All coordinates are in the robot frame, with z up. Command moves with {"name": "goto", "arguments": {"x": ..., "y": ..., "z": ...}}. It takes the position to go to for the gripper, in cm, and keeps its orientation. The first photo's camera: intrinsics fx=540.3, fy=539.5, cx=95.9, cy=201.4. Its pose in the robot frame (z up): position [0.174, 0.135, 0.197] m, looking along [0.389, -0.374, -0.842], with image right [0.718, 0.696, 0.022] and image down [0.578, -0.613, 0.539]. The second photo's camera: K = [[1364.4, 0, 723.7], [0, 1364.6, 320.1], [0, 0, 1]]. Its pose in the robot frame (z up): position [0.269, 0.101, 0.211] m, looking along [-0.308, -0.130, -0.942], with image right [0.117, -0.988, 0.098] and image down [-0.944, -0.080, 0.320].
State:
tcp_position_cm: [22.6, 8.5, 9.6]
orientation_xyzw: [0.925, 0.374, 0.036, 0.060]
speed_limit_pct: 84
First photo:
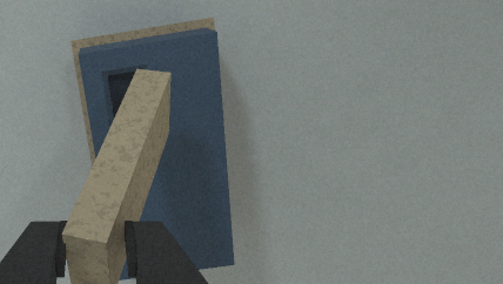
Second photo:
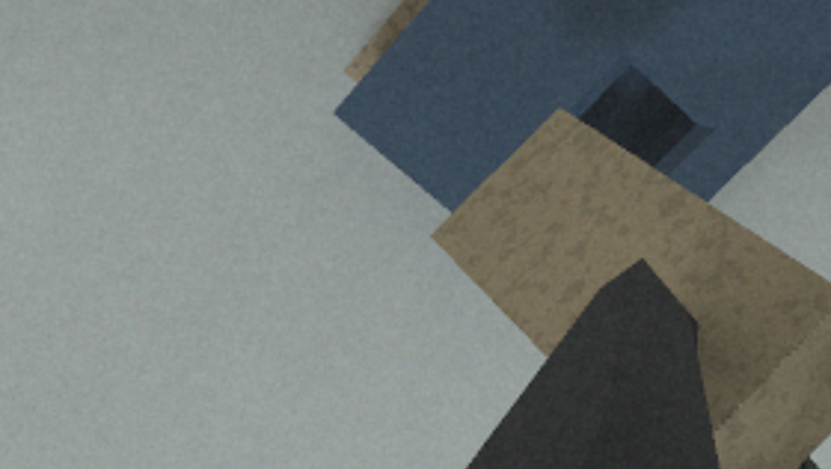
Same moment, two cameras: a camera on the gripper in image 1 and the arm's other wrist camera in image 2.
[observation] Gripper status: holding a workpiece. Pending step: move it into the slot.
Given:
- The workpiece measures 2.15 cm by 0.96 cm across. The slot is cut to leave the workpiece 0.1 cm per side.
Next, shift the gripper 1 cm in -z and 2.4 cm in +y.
{"name": "goto", "arguments": {"x": 22.6, "y": 10.9, "z": 8.6}}
